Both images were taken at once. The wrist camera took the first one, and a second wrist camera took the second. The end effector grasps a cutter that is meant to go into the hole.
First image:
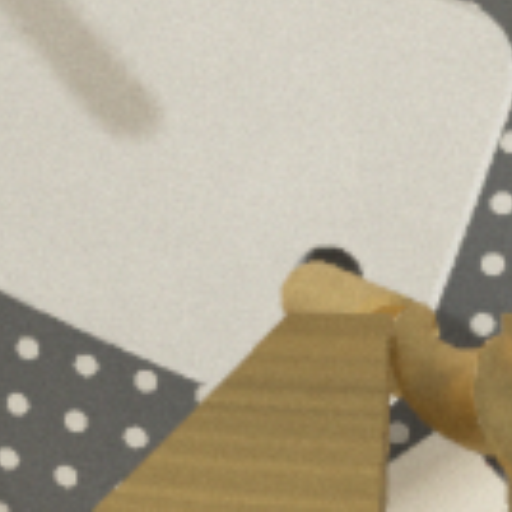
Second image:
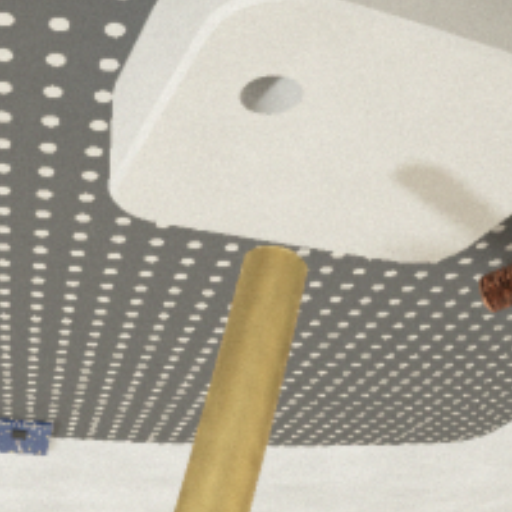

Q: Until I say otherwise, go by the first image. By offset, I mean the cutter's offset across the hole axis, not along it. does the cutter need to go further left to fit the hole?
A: yes
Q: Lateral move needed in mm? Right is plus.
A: -1.0 mm
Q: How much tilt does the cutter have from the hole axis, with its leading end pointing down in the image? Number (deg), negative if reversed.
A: -1
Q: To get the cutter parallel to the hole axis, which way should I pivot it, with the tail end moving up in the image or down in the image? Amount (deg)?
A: 1° up
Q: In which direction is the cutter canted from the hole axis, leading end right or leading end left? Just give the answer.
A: Left
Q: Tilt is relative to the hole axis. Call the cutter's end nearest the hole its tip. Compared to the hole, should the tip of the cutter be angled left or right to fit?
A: Right.
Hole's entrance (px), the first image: (327, 279)
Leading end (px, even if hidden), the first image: (315, 296)
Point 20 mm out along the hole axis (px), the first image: (310, 293)
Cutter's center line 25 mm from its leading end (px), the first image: (367, 326)
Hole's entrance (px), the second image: (271, 95)
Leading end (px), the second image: (277, 258)
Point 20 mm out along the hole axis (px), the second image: (283, 226)
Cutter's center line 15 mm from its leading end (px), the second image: (248, 373)
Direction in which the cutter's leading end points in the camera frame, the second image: [0.27, -0.80, 0.54]
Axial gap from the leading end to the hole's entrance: 24.4 mm
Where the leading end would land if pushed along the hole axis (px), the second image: (264, 95)
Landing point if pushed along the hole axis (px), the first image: (336, 279)
